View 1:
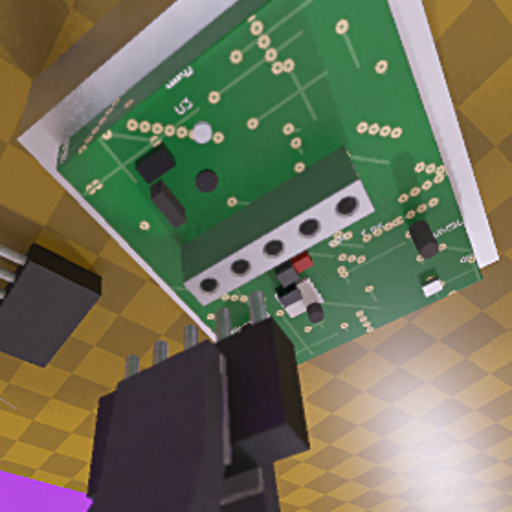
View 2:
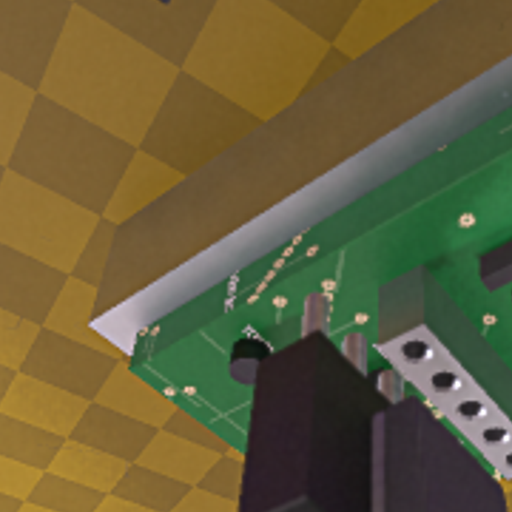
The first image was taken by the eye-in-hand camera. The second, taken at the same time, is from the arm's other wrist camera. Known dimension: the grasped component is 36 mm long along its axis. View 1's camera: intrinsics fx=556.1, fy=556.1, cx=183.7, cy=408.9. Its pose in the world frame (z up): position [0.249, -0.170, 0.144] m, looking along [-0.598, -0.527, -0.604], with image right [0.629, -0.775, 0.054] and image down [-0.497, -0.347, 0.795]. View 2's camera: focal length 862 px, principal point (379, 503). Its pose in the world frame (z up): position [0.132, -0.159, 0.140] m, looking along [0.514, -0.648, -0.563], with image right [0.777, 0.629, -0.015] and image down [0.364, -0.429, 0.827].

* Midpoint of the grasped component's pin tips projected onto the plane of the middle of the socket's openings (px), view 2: (390, 329)

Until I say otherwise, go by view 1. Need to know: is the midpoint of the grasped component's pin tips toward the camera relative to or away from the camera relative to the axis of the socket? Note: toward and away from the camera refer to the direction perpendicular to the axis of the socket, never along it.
Away
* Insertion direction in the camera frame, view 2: [0.01, -0.83, 0.56]

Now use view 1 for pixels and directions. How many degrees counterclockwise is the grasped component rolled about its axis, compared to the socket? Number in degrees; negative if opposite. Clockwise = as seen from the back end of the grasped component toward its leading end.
0
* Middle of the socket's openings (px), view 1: (273, 249)
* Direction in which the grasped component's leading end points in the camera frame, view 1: [0.01, -0.79, 0.61]
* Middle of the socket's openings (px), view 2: (470, 410)
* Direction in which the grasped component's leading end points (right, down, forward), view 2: [0.01, -0.79, 0.61]

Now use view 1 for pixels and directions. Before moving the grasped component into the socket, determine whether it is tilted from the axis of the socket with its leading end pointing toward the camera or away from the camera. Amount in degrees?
Away, 1 deg
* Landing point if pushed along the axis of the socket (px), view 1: (188, 300)
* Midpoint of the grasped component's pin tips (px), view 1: (190, 330)
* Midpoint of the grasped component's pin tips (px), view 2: (390, 378)
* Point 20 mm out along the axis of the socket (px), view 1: (290, 316)

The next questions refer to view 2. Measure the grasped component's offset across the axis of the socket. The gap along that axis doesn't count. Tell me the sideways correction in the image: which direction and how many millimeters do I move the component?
Right, 12 mm

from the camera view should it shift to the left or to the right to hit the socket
to the right
